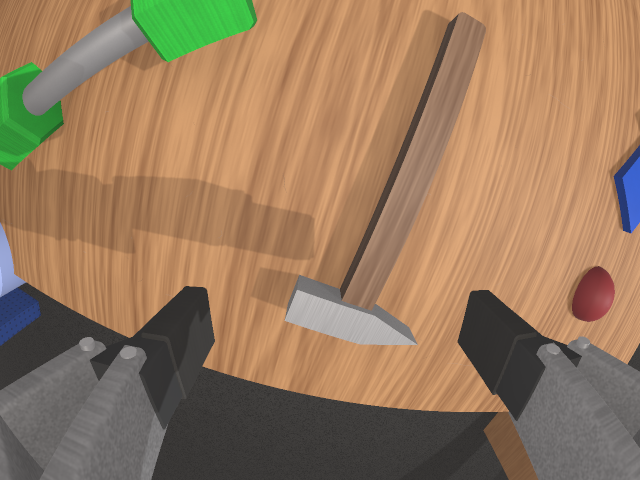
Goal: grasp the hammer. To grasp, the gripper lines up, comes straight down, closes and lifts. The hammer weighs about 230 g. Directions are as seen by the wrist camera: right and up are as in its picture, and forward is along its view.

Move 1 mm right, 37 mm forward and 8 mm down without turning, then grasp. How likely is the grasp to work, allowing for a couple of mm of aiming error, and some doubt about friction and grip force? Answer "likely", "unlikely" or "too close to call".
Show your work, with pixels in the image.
Open fingertips: [240, 313] and [432, 315]
Their height above the table: 32 mm
Way in: clear.
Between the pads: nothing. They close 11 mm short of it.
Answer: unlikely

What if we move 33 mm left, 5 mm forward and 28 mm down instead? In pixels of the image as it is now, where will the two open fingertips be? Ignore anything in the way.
[154, 368] and [378, 384]

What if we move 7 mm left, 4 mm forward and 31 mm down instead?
[206, 382] and [436, 384]

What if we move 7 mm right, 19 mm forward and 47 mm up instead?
[240, 197] and [458, 204]

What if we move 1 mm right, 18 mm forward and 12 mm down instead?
[230, 332] and [445, 332]
